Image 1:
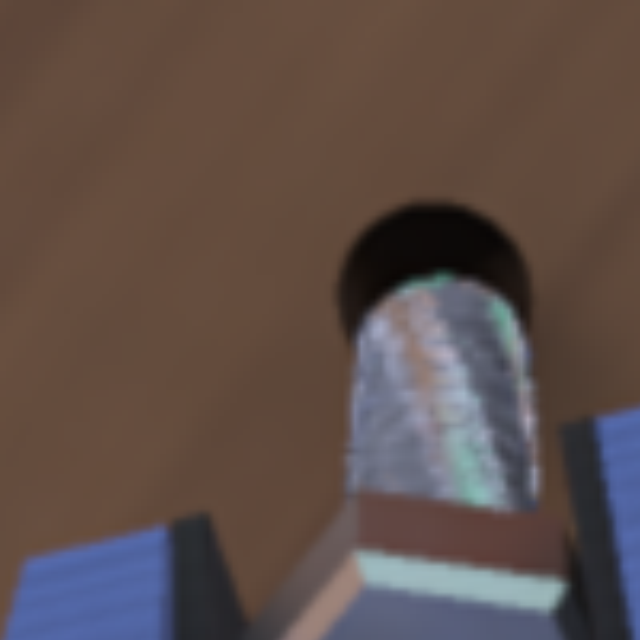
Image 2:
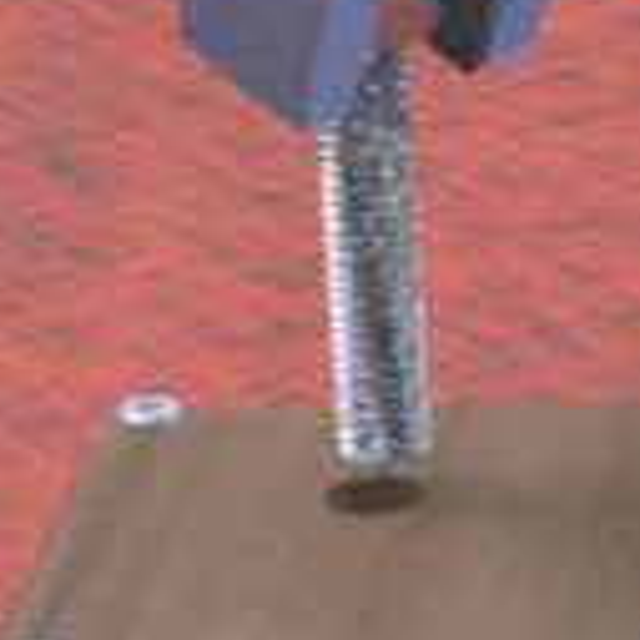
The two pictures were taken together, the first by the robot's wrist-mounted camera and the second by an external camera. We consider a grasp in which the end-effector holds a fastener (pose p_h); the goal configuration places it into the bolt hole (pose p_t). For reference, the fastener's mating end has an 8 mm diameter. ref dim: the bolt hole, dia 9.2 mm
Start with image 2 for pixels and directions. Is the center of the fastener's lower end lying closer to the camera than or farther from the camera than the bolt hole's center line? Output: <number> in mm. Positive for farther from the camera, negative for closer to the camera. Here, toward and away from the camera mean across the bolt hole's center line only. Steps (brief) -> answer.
Image 2: leading end at (384, 448), bolt hole at (374, 495)
Image 1: leading end at (444, 358), bolt hole at (434, 297)
Let g be the gap along the axis, d the offset away from image 2's camera, and s the offset to the right in image 2
s ≈ 1.2 mm
In image 2 it looks 4.0 mm out along the axis: 0.93 g + 0.38 d = 4.0
In image 1 it looks 2.7 mm out along the axis: 0.23 g - 0.91 d + 0.35 s = 2.7
Solving: g = 4.8 mm, d = -1.3 mm
Answer: -1.3
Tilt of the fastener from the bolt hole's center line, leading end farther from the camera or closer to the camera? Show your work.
Leading end at (384, 448)
30 mm back along its center line: (365, 119)
If it were straight, that would be at (353, 116)
The difference has a component of 4.3 px closer to the camera
At about 3.83 px/mm, that's 4.3 / 3.83 = 1.1 mm
Its tail end leans asin(1.1 / 30) = 2° that way, so its leading end points farther from the camera
Answer: Farther
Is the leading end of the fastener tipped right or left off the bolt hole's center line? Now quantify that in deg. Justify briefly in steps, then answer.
Leading end at (384, 448)
30 mm back along its center line: (365, 119)
If it were straight, that would be at (353, 116)
The difference has a component of 11.8 px right
At about 11.91 px/mm, that's 11.8 / 11.91 = 1.0 mm
Its tail end leans asin(1.0 / 30) = 2° that way, so its leading end points left
Answer: Left, 2°
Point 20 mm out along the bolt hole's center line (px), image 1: (424, 405)
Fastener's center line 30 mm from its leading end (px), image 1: (439, 586)
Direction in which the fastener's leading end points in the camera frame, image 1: [0.08, -0.16, 0.98]
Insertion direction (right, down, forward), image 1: [0.10, -0.11, 0.99]
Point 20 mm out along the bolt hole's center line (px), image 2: (353, 278)
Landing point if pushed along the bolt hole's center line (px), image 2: (389, 499)
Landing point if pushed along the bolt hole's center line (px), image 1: (446, 333)
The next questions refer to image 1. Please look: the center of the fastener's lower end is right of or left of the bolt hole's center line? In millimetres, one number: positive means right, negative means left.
0.6
